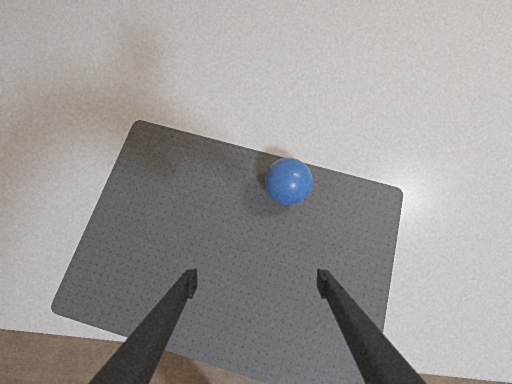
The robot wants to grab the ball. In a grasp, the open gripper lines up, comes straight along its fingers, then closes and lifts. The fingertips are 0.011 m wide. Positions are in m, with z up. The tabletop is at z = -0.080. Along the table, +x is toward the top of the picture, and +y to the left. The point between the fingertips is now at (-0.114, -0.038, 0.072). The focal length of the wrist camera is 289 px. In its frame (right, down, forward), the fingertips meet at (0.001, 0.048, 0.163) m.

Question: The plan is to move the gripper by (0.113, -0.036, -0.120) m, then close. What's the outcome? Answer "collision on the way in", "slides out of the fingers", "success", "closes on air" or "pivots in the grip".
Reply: success

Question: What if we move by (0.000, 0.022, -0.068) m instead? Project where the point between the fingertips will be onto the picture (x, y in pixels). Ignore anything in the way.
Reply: (228, 276)

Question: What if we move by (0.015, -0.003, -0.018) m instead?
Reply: (261, 253)

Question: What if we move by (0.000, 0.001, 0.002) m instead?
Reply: (254, 277)

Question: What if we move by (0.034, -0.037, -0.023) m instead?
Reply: (312, 224)

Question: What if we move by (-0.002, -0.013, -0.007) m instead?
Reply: (279, 281)

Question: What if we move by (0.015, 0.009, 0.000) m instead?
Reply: (240, 250)

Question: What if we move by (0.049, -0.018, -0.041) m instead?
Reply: (281, 208)

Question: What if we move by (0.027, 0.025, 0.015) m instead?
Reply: (211, 224)
